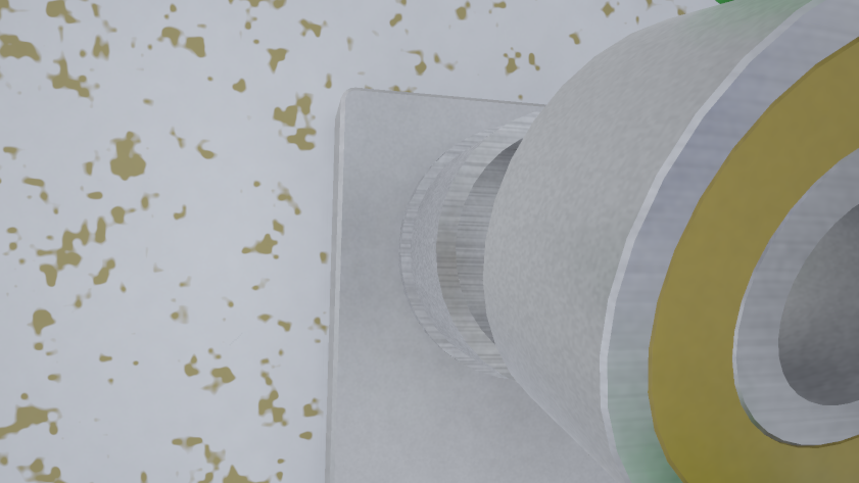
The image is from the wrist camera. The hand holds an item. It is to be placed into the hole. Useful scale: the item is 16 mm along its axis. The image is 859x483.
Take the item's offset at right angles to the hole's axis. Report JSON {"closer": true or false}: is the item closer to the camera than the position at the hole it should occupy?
{"closer": true}
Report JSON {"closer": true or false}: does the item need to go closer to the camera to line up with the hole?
{"closer": false}
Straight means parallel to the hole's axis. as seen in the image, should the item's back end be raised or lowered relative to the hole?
it should be raised.
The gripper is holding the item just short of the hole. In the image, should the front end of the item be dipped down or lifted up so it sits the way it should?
down
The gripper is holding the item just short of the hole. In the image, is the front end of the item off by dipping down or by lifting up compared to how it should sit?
up
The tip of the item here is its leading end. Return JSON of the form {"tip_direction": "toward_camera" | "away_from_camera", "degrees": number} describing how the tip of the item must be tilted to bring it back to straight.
{"tip_direction": "away_from_camera", "degrees": 3.4}
